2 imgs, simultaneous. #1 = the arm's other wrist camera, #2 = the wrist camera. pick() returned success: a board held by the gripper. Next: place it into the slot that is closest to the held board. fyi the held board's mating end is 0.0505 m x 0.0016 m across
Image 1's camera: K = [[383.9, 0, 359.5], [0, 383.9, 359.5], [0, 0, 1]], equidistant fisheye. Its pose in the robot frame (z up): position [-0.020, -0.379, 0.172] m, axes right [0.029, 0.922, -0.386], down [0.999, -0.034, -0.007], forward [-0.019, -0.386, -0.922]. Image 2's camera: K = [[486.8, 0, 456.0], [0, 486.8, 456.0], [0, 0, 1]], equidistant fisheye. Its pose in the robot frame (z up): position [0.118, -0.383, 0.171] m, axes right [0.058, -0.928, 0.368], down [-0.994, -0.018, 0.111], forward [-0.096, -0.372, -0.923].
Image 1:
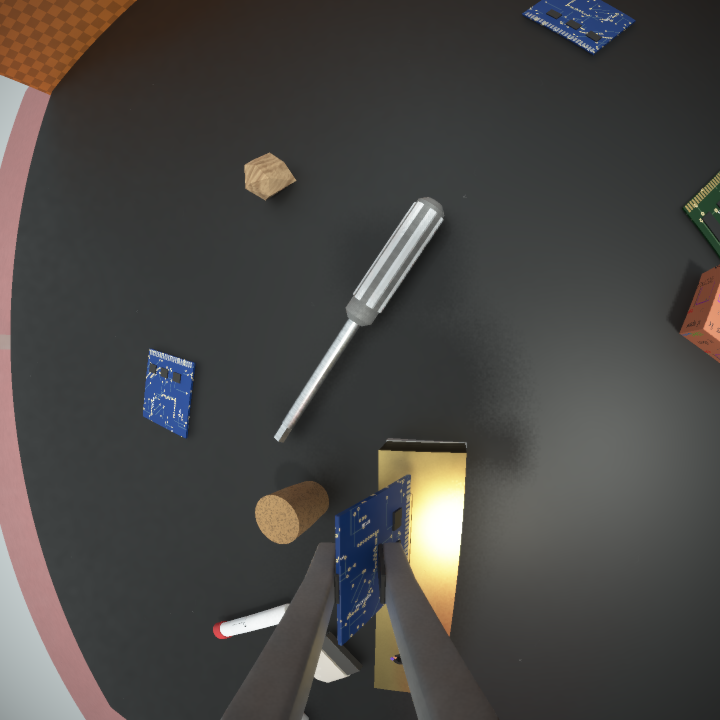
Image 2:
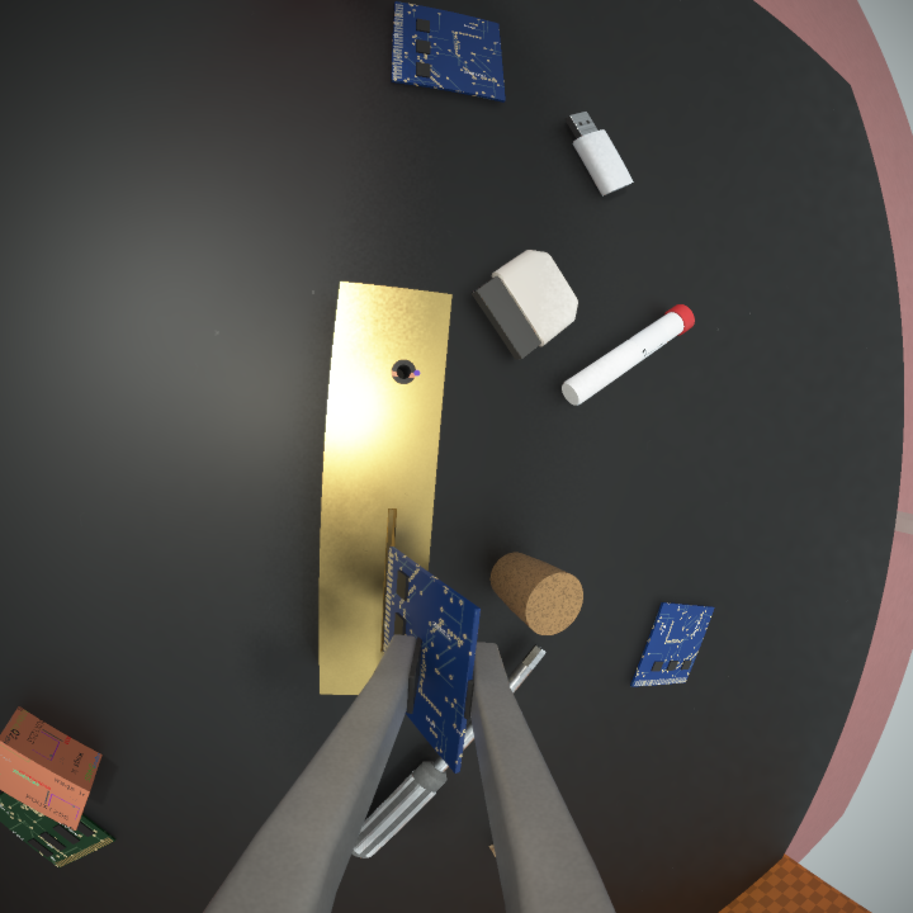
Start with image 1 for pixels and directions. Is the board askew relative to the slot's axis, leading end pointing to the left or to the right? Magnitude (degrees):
right, 16°

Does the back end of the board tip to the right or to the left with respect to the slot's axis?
left

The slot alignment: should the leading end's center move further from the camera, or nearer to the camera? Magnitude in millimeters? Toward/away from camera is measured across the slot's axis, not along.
further, 10.4 mm

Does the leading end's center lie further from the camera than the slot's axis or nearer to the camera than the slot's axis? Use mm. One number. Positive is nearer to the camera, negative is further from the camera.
10.4
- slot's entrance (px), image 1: [407, 547]
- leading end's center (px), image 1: [407, 531]
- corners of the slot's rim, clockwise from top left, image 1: [406, 494], [411, 494], [407, 594], [402, 594]
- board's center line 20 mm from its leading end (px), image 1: [384, 550]
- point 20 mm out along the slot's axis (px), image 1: [400, 570]
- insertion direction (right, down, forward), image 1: [0.25, 0.01, 0.97]
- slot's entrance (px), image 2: [388, 584]
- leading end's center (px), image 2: [387, 619]
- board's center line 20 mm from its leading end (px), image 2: [413, 646]
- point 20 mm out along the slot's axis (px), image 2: [394, 608]
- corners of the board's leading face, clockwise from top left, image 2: [388, 548], [393, 548], [386, 681], [382, 681]
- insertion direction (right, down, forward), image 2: [-0.23, -0.10, 0.97]
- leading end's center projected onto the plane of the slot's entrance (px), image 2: [385, 613]
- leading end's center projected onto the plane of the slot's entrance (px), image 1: [408, 526]
